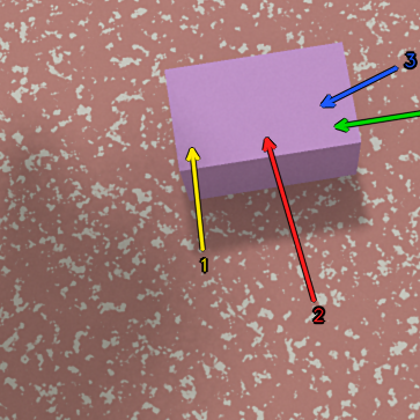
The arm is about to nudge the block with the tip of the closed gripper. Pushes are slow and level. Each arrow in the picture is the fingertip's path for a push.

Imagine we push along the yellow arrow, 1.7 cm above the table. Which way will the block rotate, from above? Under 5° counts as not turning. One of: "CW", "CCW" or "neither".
CW
